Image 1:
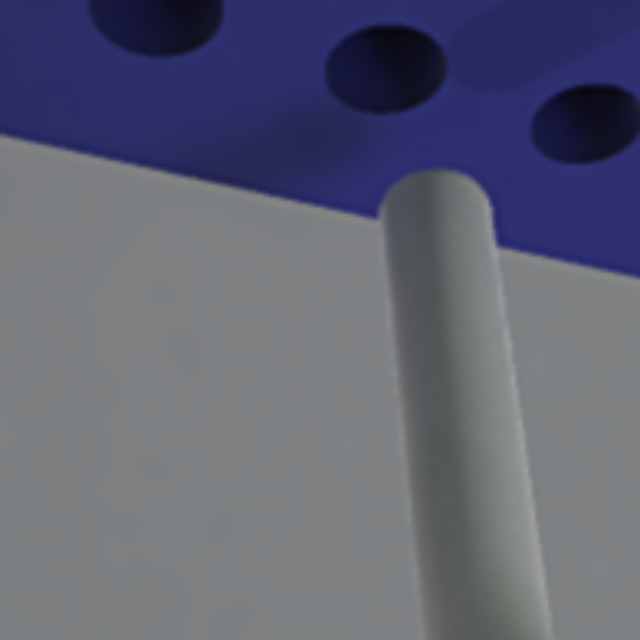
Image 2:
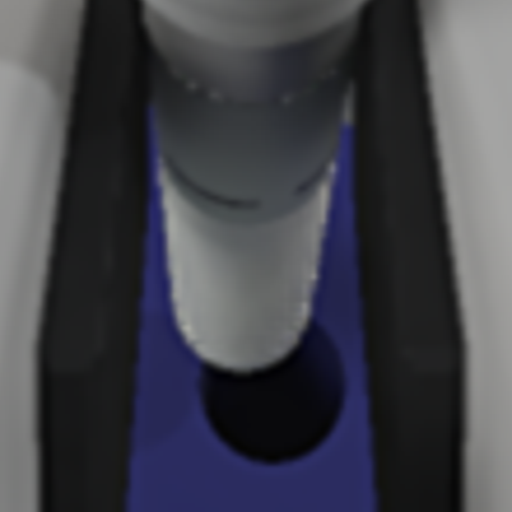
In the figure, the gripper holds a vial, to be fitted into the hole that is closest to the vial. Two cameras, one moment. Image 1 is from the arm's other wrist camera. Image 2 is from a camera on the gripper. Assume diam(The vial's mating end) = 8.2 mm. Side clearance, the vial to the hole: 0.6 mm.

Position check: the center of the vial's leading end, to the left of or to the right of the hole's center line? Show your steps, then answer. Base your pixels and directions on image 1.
Tip at [433, 203], hole at [386, 70]
Gap along the axis ≈ 10.9 mm
Pushed straight in, it lands at [418, 95]
Its miss has a component of 29.0 px to the right
Scale that way ≈ 13.08 px/mm
Offset = 29.0 / 13.08 = 2.2 mm
Answer: right
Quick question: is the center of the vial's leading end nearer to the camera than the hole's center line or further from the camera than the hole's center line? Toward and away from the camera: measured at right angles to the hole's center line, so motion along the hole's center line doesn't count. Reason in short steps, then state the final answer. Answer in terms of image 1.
Tip at [433, 203], hole at [386, 70]
Gap along the axis ≈ 10.9 mm
Pushed straight in, it lands at [418, 95]
Its miss has a component of 28.1 px further from the camera
Scale that way ≈ 9.39 px/mm
Offset = 28.1 / 9.39 = 3.0 mm
Answer: further
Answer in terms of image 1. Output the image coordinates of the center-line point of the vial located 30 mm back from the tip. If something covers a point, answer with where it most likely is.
[477, 561]
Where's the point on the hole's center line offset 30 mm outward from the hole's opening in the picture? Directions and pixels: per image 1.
[426, 399]
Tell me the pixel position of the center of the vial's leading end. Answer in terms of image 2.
[242, 299]
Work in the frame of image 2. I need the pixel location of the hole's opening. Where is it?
[272, 384]
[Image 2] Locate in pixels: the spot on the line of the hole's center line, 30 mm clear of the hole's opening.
[277, 296]
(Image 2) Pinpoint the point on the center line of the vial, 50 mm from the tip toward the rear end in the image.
[249, 75]
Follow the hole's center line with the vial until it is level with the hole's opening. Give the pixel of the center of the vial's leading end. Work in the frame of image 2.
[242, 330]
